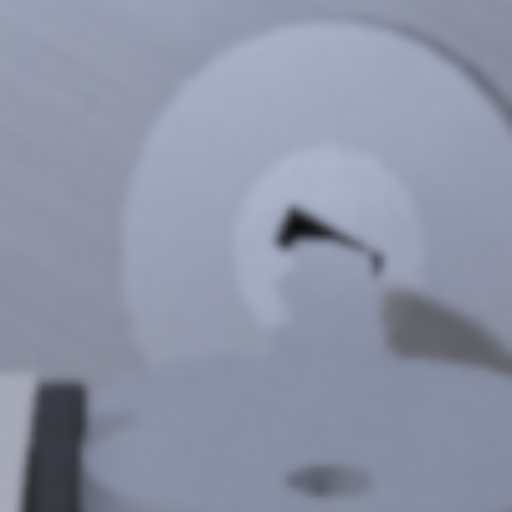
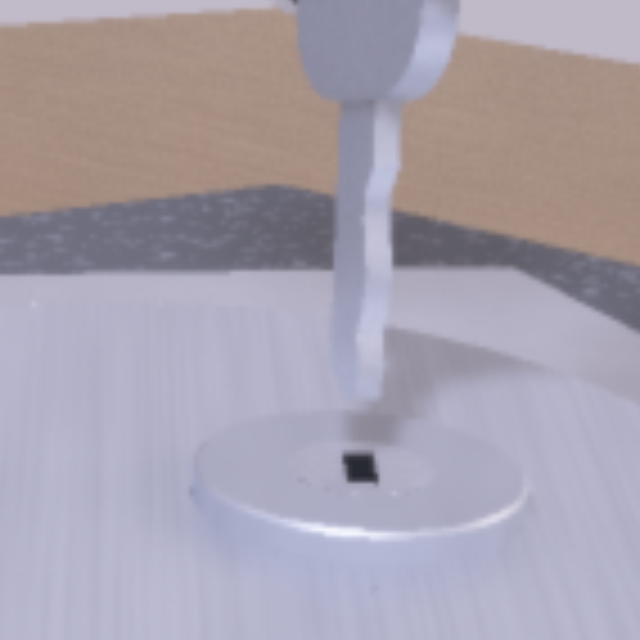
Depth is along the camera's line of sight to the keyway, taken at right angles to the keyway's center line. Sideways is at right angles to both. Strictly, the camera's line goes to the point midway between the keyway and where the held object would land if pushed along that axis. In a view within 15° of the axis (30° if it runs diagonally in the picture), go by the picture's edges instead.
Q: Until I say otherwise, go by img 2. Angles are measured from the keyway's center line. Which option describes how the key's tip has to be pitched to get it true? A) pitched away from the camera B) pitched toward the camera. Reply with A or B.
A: A

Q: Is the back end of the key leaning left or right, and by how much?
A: Left, 2°
